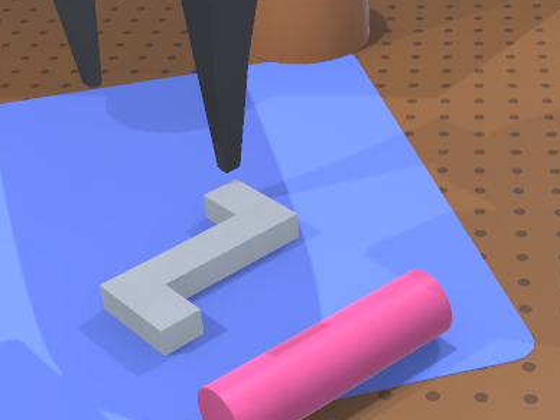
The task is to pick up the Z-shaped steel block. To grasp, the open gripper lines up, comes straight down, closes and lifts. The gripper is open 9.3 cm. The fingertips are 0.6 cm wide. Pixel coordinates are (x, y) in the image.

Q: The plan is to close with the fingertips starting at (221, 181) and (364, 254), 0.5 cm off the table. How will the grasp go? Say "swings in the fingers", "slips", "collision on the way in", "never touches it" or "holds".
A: slips
